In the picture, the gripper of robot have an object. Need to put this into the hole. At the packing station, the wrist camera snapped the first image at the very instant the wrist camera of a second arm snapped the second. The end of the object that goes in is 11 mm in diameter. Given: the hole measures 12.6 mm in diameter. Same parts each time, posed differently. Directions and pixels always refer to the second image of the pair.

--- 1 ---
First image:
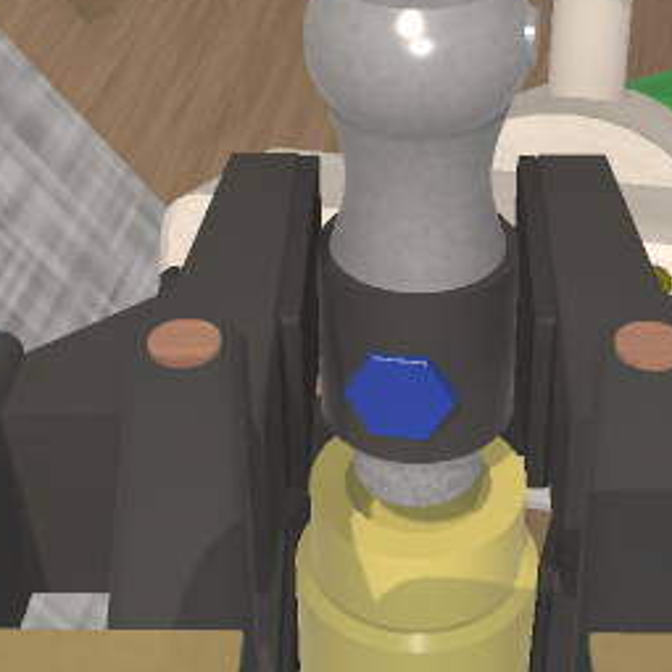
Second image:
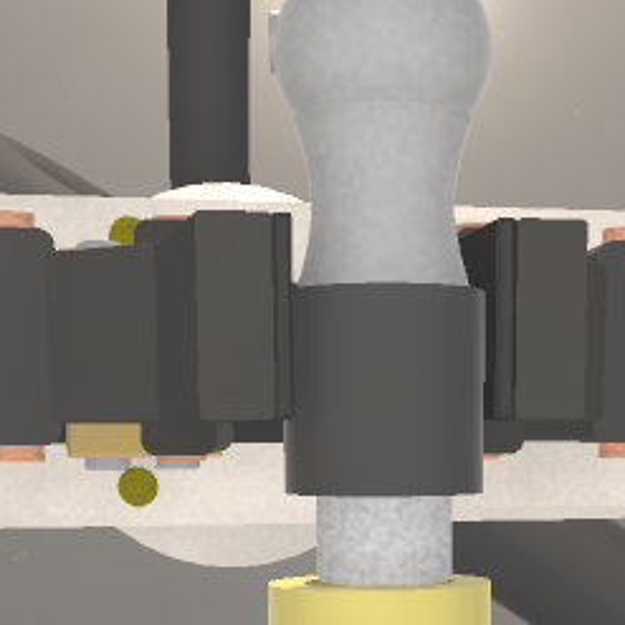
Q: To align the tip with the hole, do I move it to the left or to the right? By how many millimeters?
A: 0 mm
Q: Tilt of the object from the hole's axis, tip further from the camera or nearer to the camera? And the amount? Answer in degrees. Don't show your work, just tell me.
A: further, 1°
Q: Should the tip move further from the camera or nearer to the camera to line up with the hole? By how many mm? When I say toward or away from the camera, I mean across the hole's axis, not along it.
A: further, 2 mm
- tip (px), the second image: (384, 579)
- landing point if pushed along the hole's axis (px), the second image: (384, 582)
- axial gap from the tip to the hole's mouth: 0 mm

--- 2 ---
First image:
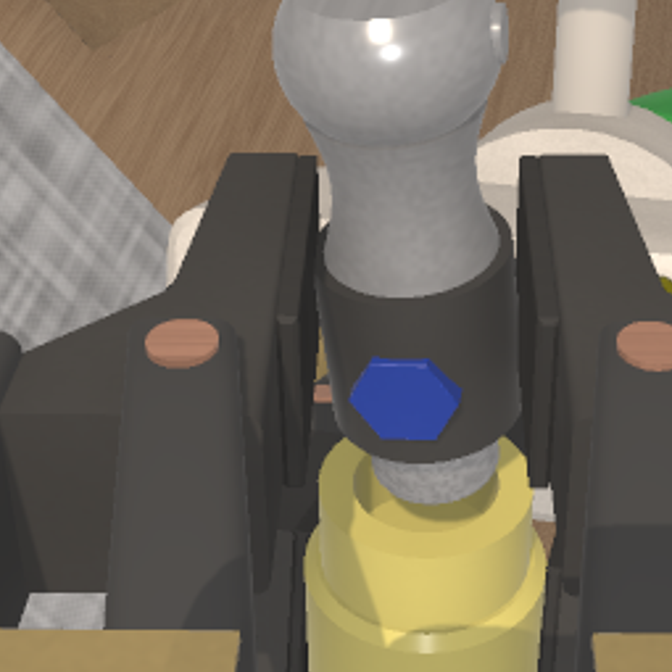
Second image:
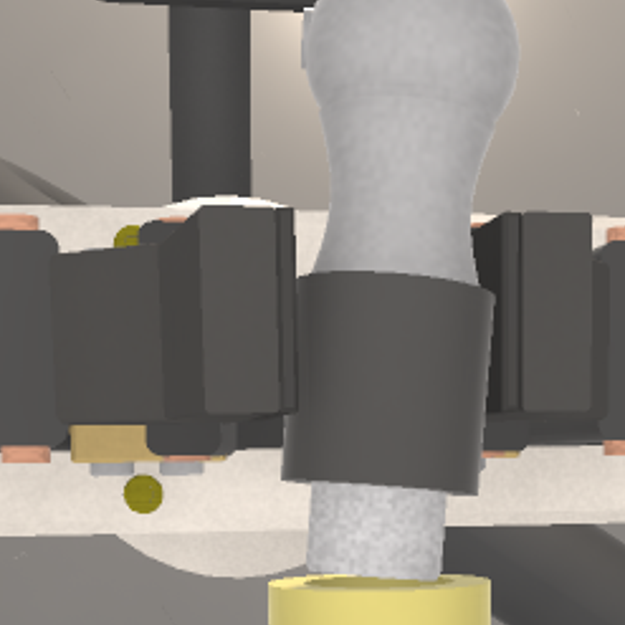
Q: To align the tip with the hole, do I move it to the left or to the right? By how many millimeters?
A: right, 1 mm
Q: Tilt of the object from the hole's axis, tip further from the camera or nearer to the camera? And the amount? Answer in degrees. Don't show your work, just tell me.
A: nearer, 3°
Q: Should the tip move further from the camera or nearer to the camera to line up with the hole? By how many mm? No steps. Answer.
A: further, 2 mm
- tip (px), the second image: (373, 575)
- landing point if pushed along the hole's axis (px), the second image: (373, 583)
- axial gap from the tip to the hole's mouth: 1 mm

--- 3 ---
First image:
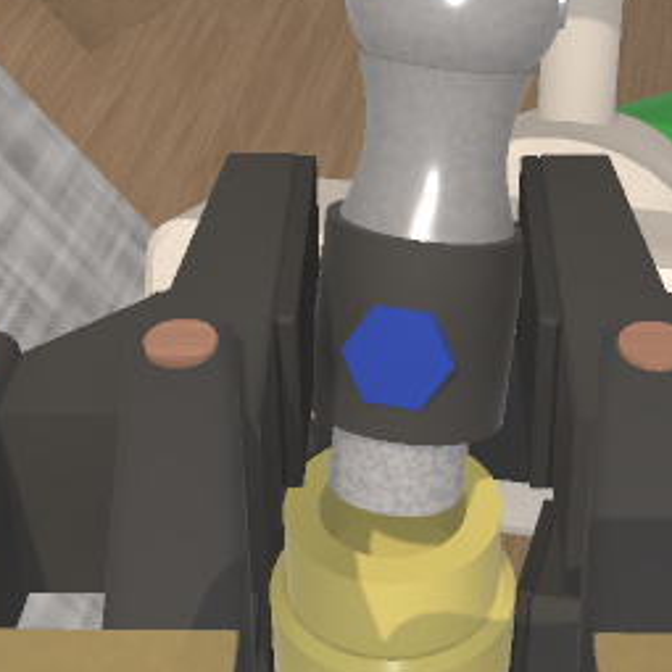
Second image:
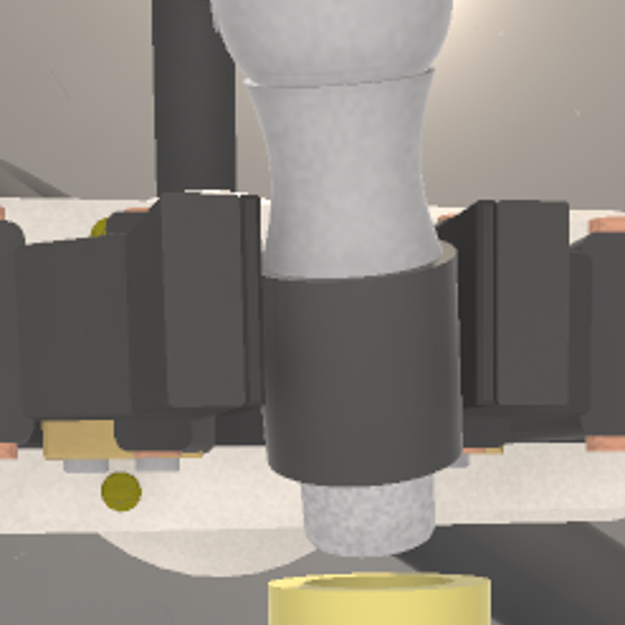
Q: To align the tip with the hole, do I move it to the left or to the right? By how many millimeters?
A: right, 1 mm
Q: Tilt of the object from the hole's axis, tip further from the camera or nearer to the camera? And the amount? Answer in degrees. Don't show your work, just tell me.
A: further, 19°
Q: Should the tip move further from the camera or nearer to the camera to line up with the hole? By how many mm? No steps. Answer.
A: nearer, 2 mm
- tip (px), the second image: (370, 532)
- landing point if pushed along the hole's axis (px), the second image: (371, 579)
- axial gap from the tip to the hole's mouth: 4 mm

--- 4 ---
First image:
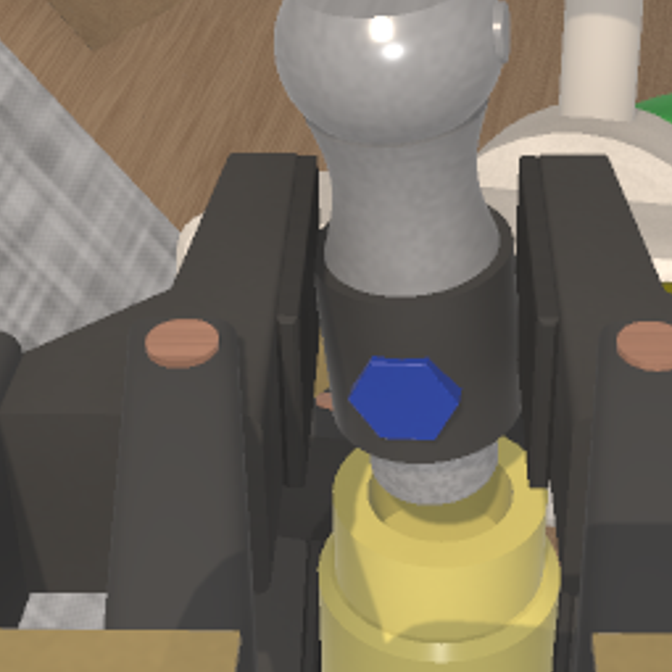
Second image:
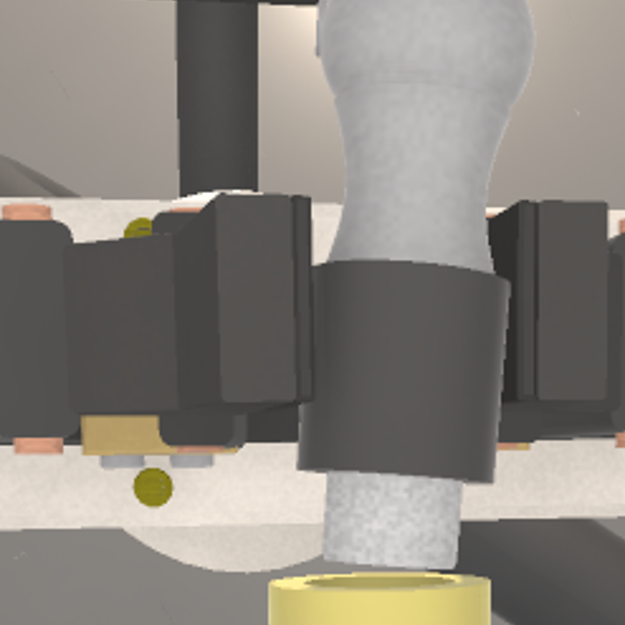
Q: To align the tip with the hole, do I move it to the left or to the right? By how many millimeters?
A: left, 1 mm
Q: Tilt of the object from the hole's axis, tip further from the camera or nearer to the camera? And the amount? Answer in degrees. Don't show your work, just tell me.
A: nearer, 2°
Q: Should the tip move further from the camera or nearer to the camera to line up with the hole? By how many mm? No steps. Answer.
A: further, 2 mm
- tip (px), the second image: (388, 564)
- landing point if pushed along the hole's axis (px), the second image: (389, 583)
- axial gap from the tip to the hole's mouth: 2 mm
